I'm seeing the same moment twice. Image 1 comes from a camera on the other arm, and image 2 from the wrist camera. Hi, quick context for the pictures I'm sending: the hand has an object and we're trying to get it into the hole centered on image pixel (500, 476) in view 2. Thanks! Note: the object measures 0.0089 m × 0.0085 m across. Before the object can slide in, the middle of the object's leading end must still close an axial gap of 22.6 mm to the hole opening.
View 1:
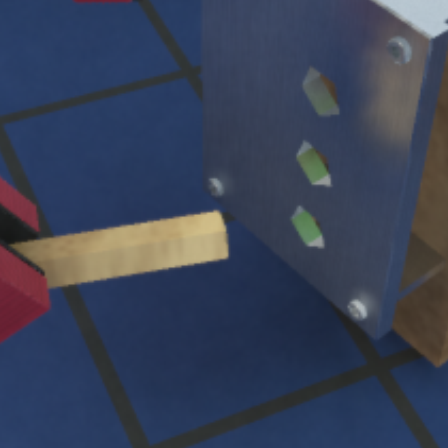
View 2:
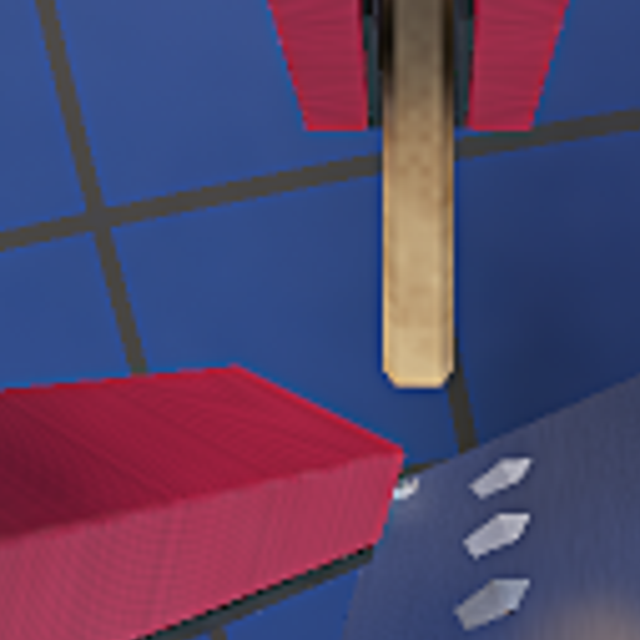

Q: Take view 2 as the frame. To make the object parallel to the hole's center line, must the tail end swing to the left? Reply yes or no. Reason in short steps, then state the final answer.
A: Tip at [418, 377]
30 mm back along its center line: [418, 146]
If it were straight, that would be at [306, 172]
The difference has a component of 110.2 px to the right
At about 8.12 px/mm, that's 110.2 / 8.12 = 13.6 mm
Its tail end leans asin(13.6 / 30) = 27° that way, so its tip points to the left
Answer: Yes
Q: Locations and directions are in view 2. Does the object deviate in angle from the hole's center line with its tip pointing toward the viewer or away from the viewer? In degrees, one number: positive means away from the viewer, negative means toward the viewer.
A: 6
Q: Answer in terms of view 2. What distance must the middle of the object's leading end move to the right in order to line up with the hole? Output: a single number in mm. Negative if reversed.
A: 3.5
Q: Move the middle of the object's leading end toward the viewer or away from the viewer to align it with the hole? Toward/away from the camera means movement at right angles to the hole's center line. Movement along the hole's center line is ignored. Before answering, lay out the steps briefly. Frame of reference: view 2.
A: View 2: tip at [418, 377], hole at [500, 476]
View 1: tip at [223, 235], hole at [307, 228]
Let g be the gap along the axis, d the offset away from view 2's camera, and s the offset to the right in view 2
s ≈ -3.5 mm
In view 2 it looks 16.2 mm out along the axis: 0.93 g + 0.36 d = 16.2
In view 1 it looks -7.1 mm across the axis (down is positive): 0.71 d - 0.7 s = -7.1
Solving: g = 22.6 mm, d = -13.5 mm
Answer: Away
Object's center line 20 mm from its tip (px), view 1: [115, 253]
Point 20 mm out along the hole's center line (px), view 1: [232, 276]
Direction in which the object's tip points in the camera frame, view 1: [0.96, -0.16, 0.22]
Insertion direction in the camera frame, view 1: [0.73, -0.48, 0.49]
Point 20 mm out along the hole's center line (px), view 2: [437, 358]
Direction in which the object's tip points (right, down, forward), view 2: [0.00, 0.94, 0.34]
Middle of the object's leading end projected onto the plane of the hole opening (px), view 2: [495, 520]
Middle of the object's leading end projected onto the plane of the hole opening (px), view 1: [313, 181]
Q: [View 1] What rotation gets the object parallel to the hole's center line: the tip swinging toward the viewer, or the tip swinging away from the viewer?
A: Away
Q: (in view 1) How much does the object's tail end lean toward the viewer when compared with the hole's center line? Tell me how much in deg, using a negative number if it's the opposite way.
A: -17
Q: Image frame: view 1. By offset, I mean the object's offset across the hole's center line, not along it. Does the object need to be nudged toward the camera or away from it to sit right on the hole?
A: Away from it
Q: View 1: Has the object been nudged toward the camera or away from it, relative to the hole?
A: Toward it
